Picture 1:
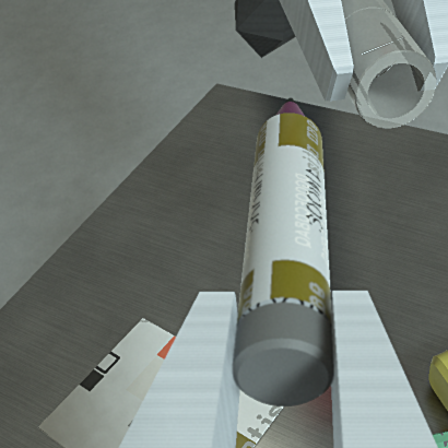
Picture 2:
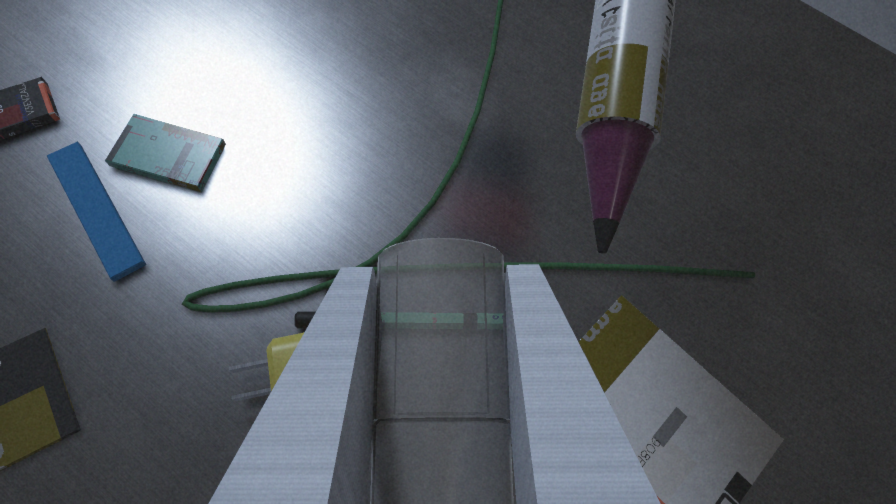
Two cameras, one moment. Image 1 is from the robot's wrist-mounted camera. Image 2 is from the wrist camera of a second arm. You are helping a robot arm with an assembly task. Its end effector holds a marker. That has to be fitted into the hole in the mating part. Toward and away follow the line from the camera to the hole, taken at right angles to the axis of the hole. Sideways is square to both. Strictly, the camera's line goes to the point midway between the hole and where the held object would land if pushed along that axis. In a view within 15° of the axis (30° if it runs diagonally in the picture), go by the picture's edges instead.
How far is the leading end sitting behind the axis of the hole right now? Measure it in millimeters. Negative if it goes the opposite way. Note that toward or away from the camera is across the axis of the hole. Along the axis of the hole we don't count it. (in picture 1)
-15
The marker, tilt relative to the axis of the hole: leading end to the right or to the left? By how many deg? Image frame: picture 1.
Right, 8°
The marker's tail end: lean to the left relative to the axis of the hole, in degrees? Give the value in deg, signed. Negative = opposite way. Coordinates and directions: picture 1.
+8
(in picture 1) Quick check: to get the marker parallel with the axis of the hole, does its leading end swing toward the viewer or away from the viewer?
Toward
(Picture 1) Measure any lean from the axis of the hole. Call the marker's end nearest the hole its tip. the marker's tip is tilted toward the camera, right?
no
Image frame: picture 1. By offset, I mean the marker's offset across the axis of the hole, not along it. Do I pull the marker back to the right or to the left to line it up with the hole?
right
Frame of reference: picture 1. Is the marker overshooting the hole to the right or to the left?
left
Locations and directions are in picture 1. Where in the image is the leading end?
(290, 100)
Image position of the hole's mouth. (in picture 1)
(396, 91)
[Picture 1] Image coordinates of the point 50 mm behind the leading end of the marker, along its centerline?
(287, 203)
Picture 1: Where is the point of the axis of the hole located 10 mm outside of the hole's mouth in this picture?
(407, 109)
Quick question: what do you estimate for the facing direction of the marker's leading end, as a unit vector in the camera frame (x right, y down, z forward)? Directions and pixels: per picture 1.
[0.01, -0.66, 0.75]
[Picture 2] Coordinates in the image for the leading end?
(602, 252)
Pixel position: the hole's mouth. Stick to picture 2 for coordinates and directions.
(440, 258)
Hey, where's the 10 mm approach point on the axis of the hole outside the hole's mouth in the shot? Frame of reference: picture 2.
(440, 209)
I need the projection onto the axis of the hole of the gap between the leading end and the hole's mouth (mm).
0 mm
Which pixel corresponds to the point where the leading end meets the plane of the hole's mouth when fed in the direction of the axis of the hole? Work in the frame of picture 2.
(602, 253)
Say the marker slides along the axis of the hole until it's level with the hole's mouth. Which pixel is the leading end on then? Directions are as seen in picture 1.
(290, 99)
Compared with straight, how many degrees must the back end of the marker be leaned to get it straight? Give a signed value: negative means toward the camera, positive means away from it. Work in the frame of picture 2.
+3°
